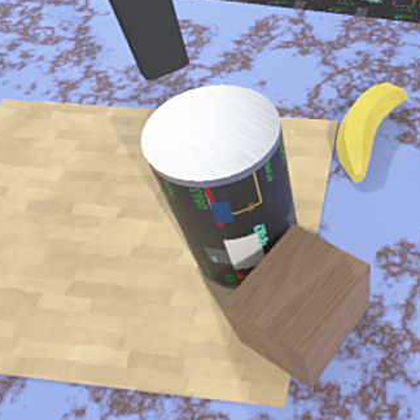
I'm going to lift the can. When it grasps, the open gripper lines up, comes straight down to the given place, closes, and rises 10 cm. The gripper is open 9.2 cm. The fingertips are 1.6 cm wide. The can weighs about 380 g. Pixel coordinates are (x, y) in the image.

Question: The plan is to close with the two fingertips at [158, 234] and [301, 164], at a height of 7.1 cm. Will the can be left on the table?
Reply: No
